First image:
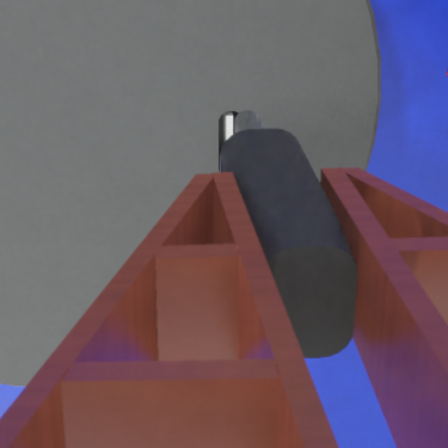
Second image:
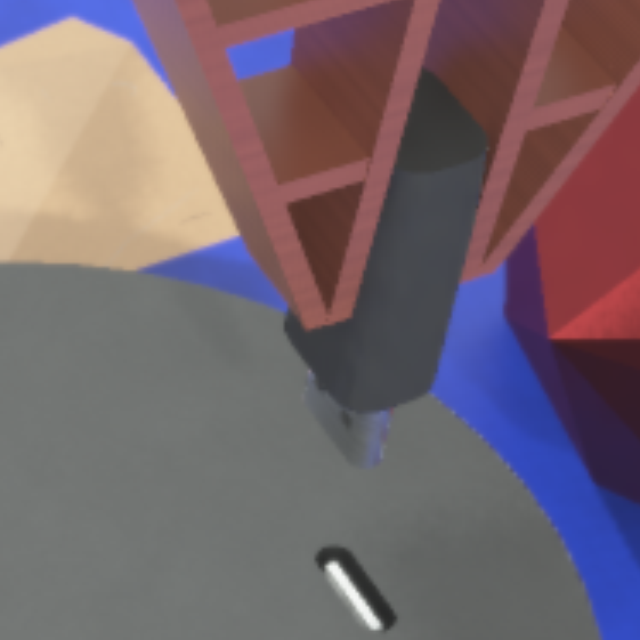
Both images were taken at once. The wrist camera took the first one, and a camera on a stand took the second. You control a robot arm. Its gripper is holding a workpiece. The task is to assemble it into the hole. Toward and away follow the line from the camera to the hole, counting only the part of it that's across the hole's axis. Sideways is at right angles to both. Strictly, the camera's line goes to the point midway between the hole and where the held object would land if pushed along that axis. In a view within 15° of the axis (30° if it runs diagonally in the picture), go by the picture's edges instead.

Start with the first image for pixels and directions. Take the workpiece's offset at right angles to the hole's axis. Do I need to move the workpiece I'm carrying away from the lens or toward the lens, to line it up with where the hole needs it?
I need to move it away from the lens.

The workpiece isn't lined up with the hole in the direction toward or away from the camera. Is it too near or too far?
Too near
